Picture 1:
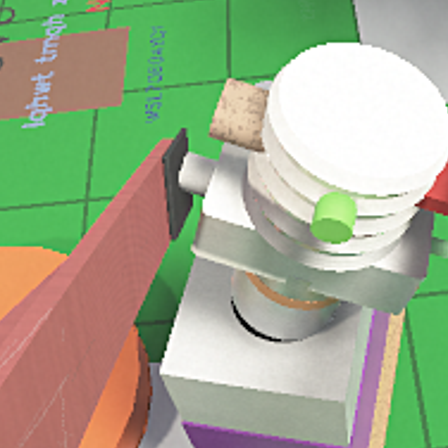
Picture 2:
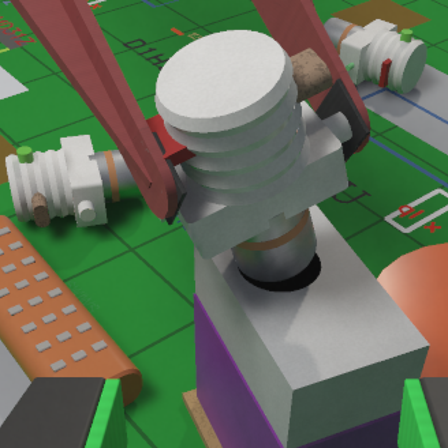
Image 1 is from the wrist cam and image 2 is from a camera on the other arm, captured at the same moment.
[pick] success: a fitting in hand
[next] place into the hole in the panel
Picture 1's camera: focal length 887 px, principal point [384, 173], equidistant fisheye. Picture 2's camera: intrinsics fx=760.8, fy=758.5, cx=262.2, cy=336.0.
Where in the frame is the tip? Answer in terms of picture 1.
[283, 293]
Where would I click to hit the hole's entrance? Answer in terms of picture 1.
[285, 294]
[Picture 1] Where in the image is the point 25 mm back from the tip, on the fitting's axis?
[310, 232]
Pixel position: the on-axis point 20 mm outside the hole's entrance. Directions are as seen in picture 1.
[276, 244]
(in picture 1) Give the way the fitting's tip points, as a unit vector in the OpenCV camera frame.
[-0.31, 0.60, 0.74]
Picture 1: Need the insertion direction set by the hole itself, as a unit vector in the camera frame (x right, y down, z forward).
[0.00, 0.63, 0.78]
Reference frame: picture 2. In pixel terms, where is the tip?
[276, 250]
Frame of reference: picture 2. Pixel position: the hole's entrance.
[279, 263]
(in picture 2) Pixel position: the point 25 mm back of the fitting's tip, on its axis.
[257, 190]
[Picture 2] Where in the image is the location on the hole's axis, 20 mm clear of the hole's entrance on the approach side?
[283, 208]
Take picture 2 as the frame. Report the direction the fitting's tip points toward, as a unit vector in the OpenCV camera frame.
[0.22, 0.54, 0.81]
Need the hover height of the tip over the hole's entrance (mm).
3.7
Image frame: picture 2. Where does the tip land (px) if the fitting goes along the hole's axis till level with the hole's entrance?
[275, 259]
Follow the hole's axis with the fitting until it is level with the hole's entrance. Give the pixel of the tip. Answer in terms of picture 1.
[285, 301]
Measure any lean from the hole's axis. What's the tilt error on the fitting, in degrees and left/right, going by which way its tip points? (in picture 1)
17° left
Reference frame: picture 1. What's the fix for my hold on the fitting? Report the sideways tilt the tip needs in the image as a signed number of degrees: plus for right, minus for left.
17°
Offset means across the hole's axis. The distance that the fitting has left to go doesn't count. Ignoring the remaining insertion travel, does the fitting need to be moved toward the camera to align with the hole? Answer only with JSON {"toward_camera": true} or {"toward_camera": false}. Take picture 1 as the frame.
{"toward_camera": false}
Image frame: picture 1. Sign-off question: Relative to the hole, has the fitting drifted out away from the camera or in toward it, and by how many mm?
In toward the camera, 1.9 mm
